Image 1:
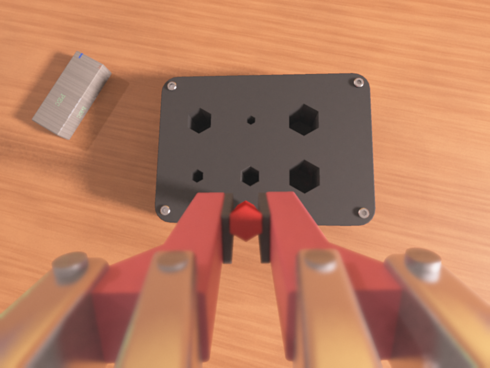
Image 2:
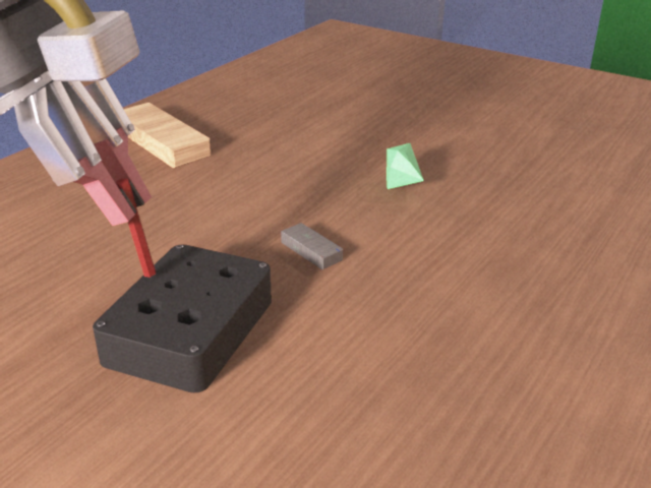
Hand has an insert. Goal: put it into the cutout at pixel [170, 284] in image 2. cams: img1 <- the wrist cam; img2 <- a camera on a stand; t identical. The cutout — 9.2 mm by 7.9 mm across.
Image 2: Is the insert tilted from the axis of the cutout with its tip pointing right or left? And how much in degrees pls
7° right
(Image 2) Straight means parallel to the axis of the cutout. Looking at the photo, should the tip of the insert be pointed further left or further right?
It should be pointed further left.
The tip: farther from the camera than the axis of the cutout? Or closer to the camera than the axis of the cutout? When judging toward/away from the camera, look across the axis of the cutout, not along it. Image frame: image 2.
Farther
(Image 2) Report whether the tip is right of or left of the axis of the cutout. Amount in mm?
11.5 mm left
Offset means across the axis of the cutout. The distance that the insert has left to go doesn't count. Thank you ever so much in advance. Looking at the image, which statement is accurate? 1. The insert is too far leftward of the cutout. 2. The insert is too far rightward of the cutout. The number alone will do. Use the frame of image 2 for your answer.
1
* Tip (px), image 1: (245, 209)
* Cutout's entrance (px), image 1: (250, 176)
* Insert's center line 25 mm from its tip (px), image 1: (245, 212)
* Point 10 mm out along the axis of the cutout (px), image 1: (248, 172)
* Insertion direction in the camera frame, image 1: [0.07, 0.14, 0.99]
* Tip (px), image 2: (149, 273)
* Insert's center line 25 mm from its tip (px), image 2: (139, 239)
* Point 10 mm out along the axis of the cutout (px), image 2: (169, 270)
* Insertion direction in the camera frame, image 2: [-0.01, 0.85, 0.53]
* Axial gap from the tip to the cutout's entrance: 3.2 mm
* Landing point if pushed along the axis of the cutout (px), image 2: (150, 277)
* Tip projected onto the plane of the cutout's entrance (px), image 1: (246, 209)
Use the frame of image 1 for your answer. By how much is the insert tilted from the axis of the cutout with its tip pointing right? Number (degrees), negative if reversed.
-4
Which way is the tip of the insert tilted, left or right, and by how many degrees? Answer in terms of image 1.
Left, 4 degrees
